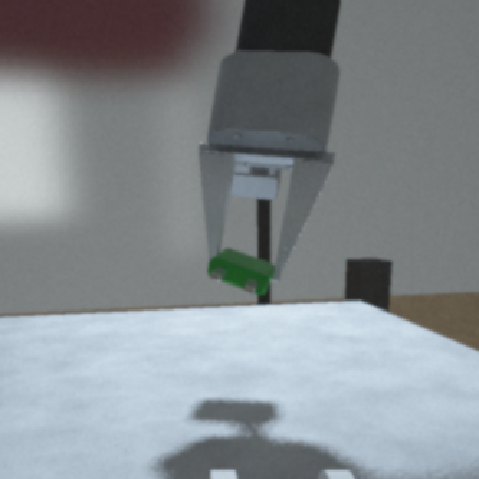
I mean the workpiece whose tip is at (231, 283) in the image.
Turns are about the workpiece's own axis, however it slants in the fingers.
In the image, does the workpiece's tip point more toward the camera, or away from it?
toward
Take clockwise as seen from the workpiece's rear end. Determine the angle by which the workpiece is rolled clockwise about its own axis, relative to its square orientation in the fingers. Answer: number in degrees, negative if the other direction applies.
-13
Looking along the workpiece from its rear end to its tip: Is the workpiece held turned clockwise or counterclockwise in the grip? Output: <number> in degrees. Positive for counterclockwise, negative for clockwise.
13
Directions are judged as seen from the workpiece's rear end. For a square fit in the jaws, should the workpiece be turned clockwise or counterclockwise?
clockwise
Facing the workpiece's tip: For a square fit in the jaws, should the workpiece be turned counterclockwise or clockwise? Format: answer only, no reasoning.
counterclockwise
